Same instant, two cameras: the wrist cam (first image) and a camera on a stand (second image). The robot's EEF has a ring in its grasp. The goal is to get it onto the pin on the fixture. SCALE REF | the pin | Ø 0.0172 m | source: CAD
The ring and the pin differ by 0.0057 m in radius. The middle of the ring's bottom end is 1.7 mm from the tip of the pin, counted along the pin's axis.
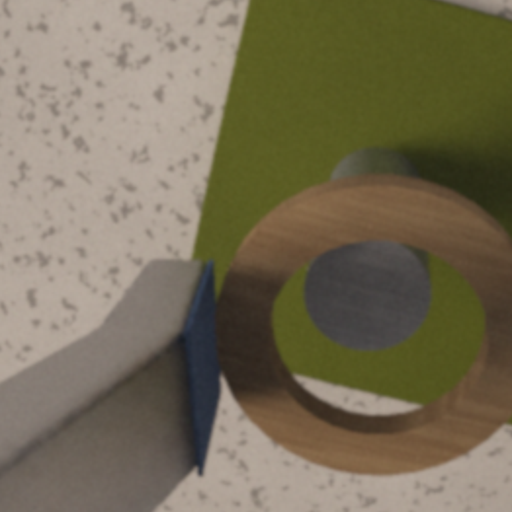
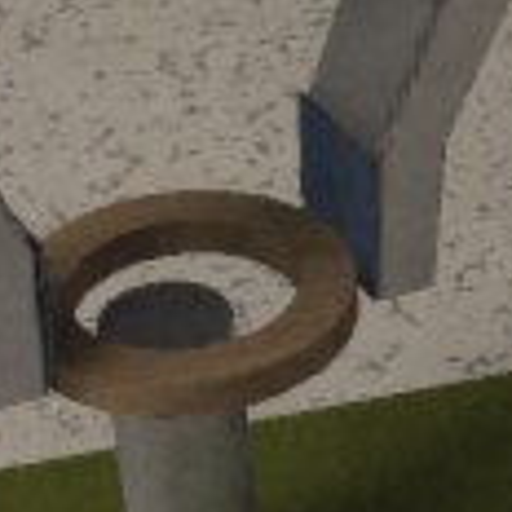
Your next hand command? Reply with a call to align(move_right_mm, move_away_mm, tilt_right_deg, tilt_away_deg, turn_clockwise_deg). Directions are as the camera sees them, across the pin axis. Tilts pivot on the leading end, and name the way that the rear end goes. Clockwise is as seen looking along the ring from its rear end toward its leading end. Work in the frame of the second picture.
align(-2.8, 2.9, 0, 0, 0)
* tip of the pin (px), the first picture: (367, 294)
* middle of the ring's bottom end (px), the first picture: (378, 325)
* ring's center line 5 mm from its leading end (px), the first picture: (377, 342)
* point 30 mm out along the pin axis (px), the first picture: (356, 413)
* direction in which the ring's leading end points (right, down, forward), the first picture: [0.06, -0.27, 0.96]
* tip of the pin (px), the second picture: (165, 318)
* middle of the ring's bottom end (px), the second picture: (188, 317)
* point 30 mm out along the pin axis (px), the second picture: (134, 111)
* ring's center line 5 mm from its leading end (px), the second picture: (183, 284)
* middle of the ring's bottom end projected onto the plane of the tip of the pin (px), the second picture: (189, 329)
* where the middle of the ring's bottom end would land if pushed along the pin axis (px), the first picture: (378, 319)
